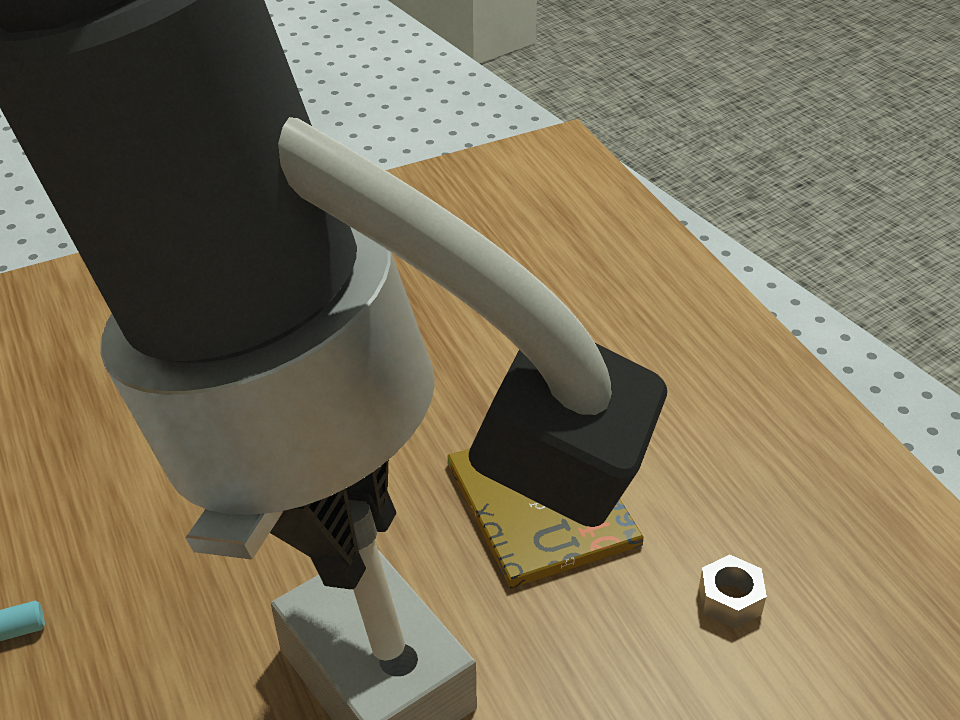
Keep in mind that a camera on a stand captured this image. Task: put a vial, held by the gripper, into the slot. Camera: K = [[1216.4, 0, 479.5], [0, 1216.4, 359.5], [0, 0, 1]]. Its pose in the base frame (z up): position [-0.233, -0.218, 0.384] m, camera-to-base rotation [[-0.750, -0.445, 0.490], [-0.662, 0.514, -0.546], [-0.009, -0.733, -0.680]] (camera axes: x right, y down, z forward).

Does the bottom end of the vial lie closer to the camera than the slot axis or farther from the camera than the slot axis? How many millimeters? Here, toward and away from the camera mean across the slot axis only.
Farther, 1.5 mm
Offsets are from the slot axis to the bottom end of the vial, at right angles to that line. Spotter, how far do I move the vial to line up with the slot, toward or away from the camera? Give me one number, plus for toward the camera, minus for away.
+1.5 mm
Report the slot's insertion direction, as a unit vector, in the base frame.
[0.00, 0.00, -1.00]
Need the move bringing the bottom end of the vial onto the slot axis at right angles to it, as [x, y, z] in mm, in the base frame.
[-2.6, -0.8, 0.0]
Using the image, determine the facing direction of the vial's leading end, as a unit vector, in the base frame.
[-0.31, 0.07, -0.95]
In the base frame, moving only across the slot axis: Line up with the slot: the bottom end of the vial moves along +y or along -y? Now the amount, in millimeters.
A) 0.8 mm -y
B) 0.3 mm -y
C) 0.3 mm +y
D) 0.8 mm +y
A
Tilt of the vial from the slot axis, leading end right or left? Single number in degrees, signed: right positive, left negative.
+9
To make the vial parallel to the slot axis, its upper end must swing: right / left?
Right
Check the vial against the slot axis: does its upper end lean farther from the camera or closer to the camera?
Farther
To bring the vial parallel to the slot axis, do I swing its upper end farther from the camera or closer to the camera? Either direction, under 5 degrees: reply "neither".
Closer
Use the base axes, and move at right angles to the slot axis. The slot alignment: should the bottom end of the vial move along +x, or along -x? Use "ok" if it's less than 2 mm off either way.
-x
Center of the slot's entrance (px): (398, 659)
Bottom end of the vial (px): (389, 649)
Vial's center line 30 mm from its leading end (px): (364, 568)
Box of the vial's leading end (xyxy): [375, 639, 404, 660]
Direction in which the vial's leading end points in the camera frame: [0.19, 0.87, 0.46]
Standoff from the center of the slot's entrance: 3.4 mm
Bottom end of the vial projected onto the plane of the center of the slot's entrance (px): (390, 656)
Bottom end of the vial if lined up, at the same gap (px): (397, 653)
